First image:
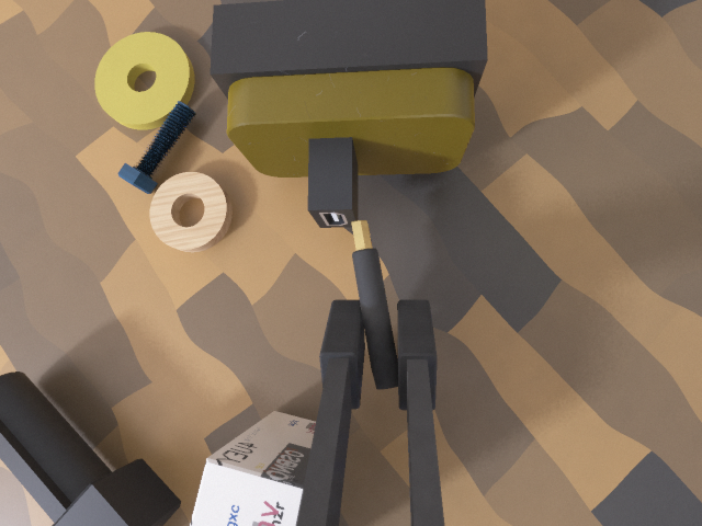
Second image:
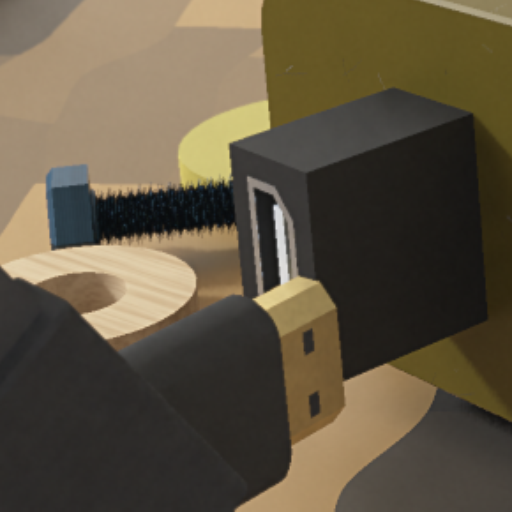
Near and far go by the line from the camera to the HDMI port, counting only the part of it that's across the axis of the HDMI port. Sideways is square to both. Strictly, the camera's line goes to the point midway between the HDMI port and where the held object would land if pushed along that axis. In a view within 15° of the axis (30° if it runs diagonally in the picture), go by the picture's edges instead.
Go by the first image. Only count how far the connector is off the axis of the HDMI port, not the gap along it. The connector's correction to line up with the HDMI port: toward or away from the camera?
Toward
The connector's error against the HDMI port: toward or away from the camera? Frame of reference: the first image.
Away
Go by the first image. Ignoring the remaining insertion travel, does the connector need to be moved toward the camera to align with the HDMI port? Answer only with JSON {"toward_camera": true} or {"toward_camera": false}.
{"toward_camera": true}
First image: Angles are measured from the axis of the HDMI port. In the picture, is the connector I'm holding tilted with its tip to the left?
Yes
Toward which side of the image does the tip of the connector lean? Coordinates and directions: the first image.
Left
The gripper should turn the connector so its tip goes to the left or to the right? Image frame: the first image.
So the tip goes to the right.
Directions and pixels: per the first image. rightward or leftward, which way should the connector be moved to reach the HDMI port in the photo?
leftward
